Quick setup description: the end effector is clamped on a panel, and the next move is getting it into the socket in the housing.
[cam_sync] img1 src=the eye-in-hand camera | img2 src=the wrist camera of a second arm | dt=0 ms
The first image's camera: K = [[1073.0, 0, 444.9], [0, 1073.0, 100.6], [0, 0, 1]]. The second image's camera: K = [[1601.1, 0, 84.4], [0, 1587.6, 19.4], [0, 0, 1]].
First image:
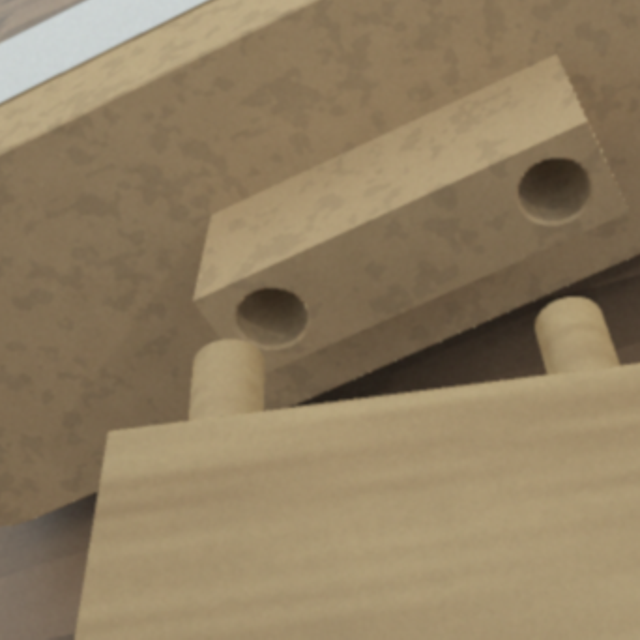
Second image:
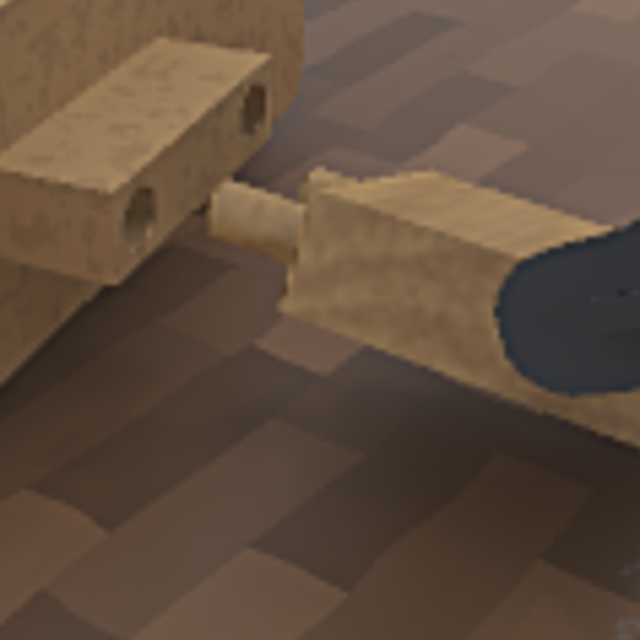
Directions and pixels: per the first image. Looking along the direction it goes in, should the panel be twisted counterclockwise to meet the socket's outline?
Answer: Yes.
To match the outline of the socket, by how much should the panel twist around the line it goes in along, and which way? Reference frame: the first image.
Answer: Anticlockwise, 22°.
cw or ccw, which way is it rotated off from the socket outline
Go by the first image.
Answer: cw
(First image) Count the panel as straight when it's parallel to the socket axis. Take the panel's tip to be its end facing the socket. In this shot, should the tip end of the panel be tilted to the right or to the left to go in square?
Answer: It should be tilted to the right.
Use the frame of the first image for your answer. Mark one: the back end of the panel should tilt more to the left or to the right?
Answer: left
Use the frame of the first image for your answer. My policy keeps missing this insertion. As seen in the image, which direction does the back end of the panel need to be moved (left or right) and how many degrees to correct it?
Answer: Left, 2 degrees
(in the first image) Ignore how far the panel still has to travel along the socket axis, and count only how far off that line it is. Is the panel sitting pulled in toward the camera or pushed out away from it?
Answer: Pushed out away from the camera, 2.6 mm.
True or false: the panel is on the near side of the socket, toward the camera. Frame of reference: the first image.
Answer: False
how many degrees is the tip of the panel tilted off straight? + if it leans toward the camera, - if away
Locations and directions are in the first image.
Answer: +8°
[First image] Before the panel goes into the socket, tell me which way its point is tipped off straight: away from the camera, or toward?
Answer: Toward
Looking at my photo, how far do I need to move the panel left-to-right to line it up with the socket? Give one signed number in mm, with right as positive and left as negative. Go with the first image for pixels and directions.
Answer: +1.6 mm
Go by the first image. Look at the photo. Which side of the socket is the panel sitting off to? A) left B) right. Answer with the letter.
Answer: A
